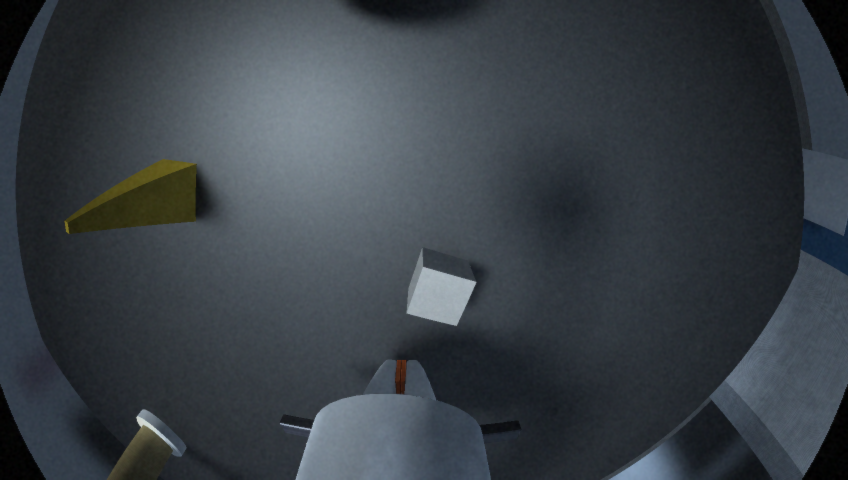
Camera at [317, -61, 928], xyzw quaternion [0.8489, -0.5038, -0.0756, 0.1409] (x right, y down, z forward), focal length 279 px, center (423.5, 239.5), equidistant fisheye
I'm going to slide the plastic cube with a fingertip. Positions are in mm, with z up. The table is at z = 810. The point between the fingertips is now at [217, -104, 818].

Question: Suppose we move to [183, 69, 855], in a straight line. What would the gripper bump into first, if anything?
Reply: Nothing

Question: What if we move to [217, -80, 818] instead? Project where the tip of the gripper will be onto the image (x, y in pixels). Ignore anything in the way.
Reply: [361, 350]

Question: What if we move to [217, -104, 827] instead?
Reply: [401, 379]

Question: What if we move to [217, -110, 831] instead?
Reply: [411, 388]
